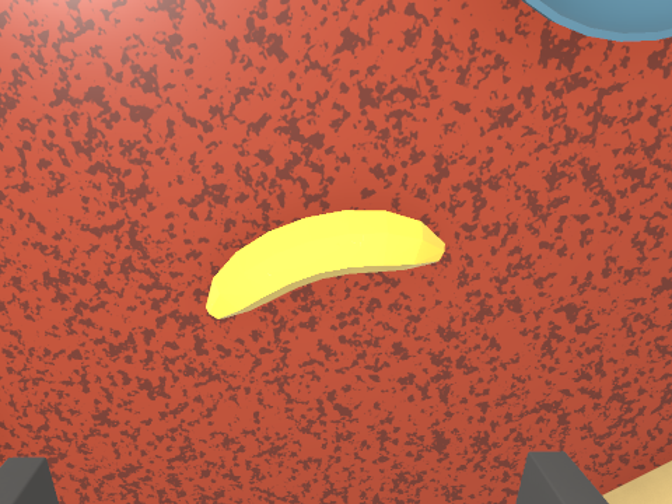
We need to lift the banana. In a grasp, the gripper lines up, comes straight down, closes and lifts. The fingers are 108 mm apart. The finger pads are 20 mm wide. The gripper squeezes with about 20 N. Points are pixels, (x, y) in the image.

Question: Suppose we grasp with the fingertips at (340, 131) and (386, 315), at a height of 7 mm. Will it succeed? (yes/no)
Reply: yes
